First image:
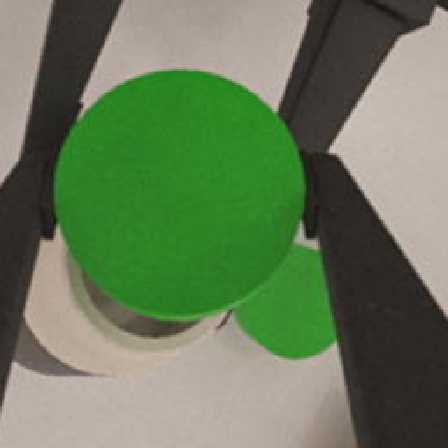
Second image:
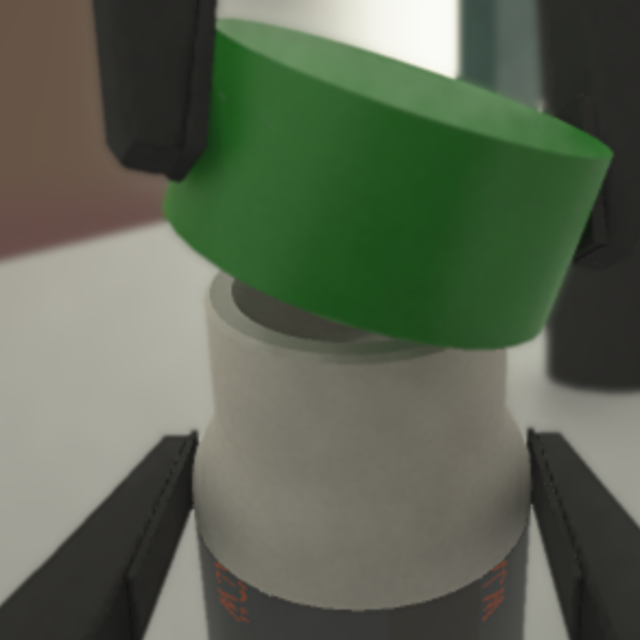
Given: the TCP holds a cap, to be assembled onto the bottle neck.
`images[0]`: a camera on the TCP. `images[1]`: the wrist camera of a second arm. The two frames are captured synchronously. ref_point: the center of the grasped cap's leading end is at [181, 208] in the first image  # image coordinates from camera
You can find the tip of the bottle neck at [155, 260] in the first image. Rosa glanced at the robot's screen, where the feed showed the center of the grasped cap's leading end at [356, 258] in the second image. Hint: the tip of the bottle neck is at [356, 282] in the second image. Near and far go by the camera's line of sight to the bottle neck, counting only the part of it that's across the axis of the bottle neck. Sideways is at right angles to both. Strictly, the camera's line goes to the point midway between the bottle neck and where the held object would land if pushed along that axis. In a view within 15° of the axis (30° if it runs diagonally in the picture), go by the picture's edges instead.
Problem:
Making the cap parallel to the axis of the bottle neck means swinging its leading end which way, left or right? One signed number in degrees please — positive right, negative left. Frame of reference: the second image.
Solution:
+19
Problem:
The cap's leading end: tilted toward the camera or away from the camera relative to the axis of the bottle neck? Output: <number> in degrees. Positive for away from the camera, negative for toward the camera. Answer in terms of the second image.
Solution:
-7
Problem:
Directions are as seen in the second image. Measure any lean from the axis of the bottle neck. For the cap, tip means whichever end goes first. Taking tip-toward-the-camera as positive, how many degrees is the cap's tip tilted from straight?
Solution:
7 degrees
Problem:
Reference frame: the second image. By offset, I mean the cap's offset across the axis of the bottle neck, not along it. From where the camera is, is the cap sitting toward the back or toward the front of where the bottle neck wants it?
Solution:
front
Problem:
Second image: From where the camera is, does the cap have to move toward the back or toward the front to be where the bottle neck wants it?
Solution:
back
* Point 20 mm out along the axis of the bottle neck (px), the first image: [198, 243]
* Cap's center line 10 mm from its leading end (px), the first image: [180, 197]
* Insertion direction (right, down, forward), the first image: [-0.37, 0.19, 0.91]
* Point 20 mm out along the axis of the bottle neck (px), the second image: [351, 82]
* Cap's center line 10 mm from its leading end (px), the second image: [391, 152]
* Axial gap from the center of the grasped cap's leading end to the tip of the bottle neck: 6 mm
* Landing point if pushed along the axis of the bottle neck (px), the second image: [357, 319]
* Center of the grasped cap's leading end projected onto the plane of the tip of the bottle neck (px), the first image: [169, 214]
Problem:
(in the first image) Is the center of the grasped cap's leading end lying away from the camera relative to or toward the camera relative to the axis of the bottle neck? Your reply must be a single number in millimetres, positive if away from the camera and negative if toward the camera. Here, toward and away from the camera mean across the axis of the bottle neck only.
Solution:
+5
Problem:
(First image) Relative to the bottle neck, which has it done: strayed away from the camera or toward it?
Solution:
away
